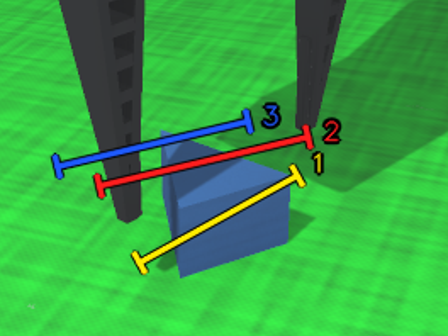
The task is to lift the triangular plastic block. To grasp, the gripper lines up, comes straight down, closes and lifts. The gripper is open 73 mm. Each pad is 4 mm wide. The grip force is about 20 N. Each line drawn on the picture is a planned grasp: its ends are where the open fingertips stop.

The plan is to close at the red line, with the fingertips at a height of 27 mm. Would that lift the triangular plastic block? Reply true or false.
false
